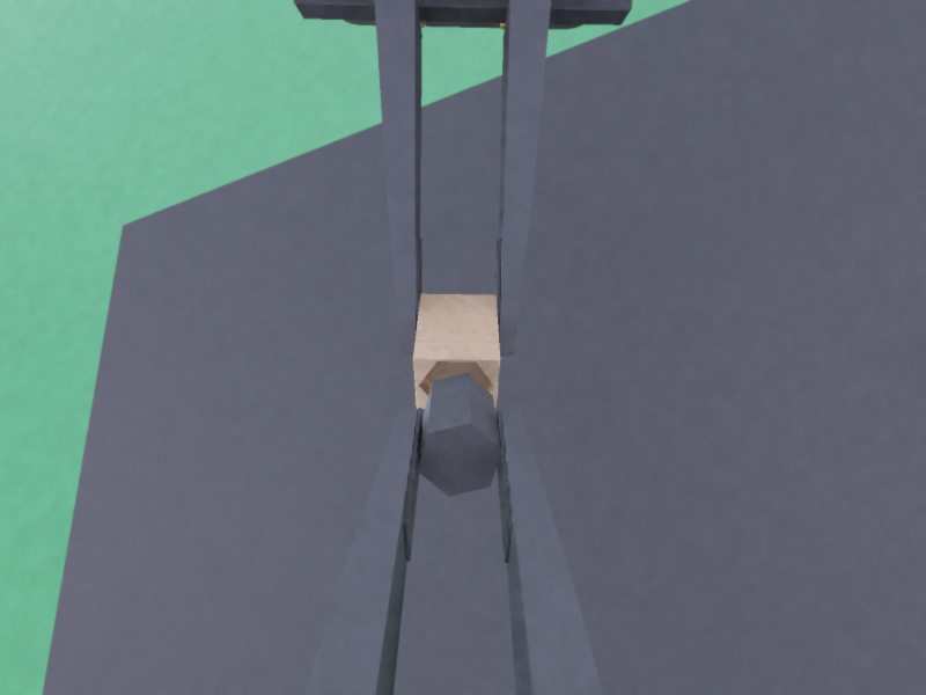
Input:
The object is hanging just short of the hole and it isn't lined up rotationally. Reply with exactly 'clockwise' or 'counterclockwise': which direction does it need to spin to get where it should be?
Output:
clockwise

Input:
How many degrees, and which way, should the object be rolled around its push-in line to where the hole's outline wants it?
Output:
16° clockwise.

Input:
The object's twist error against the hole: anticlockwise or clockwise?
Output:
The twist error is anticlockwise.

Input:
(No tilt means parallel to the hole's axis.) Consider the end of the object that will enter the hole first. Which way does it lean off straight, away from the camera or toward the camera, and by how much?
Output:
Away from the camera, 21°

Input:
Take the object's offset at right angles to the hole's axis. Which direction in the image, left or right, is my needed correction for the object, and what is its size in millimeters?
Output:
Left, 1 mm

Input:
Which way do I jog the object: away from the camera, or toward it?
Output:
toward

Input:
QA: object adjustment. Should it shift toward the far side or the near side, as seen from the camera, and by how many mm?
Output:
Near side, 3 mm
